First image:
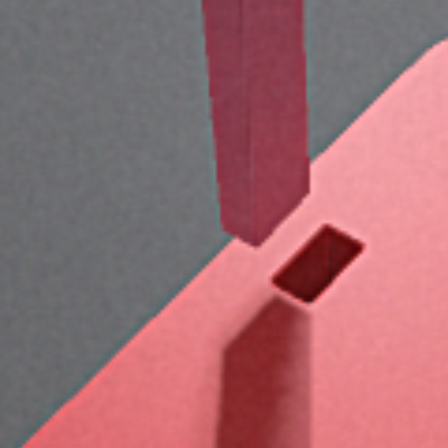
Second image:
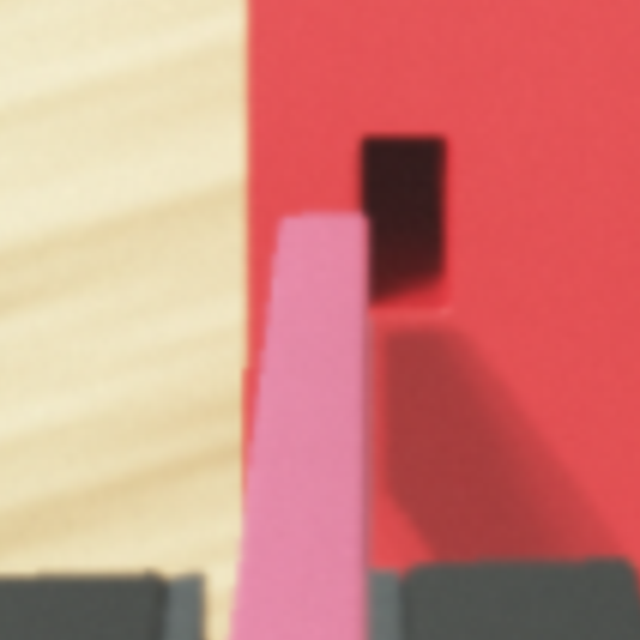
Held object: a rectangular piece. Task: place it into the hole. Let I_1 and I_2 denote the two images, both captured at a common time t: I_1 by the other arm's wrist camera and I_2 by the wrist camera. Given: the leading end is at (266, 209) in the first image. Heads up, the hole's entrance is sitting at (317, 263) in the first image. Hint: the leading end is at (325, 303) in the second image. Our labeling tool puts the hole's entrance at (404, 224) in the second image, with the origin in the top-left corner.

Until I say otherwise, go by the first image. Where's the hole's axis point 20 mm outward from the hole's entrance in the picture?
(314, 102)

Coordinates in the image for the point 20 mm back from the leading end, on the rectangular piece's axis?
(255, 41)

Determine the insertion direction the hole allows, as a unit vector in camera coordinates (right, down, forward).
[0.04, 0.71, 0.70]

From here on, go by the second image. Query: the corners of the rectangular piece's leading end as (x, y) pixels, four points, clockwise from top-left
(279, 216), (367, 214), (371, 390), (283, 392)

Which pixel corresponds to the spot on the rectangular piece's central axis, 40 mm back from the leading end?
(311, 566)

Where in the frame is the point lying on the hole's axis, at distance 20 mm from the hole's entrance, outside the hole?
(408, 312)

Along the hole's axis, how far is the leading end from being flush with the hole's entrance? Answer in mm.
6.8 mm

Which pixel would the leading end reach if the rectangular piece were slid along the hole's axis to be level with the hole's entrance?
(327, 273)

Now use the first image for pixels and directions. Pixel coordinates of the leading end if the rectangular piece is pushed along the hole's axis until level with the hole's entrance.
(268, 261)

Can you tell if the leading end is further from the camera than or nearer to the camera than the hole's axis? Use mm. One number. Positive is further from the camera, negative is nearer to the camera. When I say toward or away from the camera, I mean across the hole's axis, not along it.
+0.5

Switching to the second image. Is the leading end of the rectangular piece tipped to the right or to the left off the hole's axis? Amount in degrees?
0°
